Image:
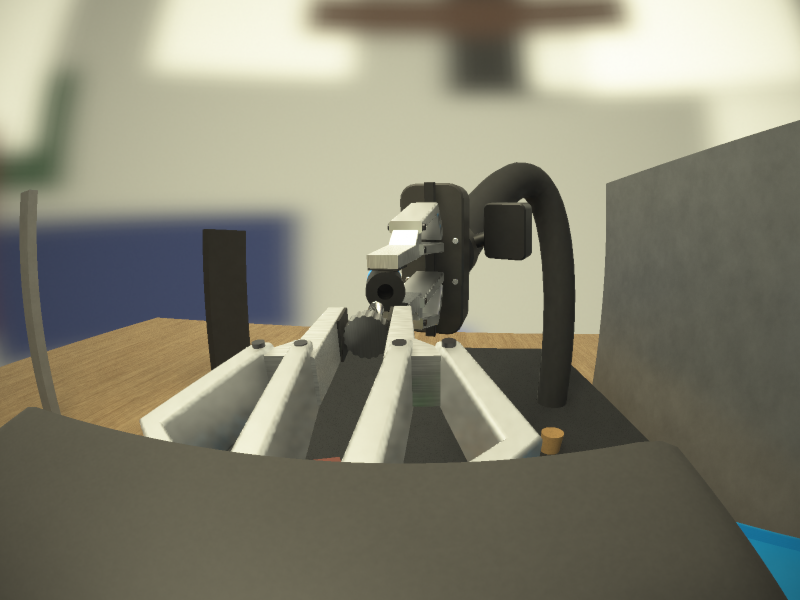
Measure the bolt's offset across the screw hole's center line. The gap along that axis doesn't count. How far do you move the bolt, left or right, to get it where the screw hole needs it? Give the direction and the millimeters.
5 mm right

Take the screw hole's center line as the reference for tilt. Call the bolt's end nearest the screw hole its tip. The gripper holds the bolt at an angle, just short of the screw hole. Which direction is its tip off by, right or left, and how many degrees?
Right, 6 degrees

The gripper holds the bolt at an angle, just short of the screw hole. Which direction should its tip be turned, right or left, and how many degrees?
Left, 6 degrees

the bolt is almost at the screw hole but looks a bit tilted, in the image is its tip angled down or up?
its tip is angled up.

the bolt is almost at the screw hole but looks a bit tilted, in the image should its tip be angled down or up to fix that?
its tip should be angled down.

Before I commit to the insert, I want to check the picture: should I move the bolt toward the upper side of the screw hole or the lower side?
Move it toward the upper side in the picture.

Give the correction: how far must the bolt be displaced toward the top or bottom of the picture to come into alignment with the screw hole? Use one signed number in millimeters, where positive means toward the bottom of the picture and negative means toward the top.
-4 mm
